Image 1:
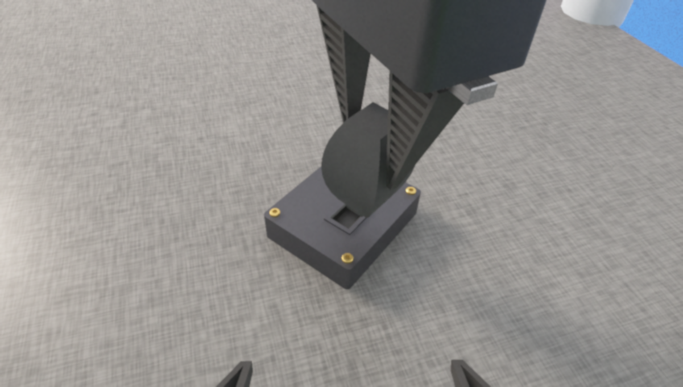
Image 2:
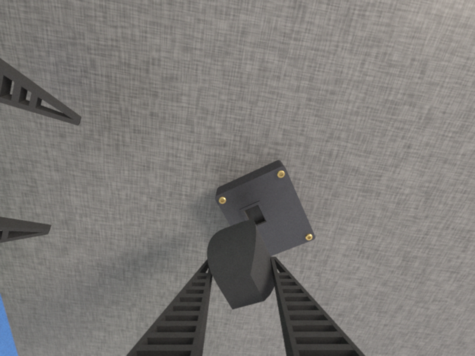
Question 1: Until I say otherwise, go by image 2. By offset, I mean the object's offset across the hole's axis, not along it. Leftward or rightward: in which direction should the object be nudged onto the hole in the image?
Rightward

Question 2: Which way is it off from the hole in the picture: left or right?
Left

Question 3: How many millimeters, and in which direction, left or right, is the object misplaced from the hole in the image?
10.8 mm, left

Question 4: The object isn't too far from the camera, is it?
Yes, it is.

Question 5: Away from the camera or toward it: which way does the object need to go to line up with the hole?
toward

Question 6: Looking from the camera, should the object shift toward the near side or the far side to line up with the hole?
Near side

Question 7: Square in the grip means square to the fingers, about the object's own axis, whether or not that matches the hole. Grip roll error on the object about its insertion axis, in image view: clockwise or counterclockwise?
counterclockwise

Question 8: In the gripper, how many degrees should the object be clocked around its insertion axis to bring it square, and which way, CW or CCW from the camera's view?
22.8° CW

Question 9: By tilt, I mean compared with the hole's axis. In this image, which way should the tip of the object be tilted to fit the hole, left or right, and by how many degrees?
Left, 2.6 degrees

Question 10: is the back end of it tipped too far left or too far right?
left

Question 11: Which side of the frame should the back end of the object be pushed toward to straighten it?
Right
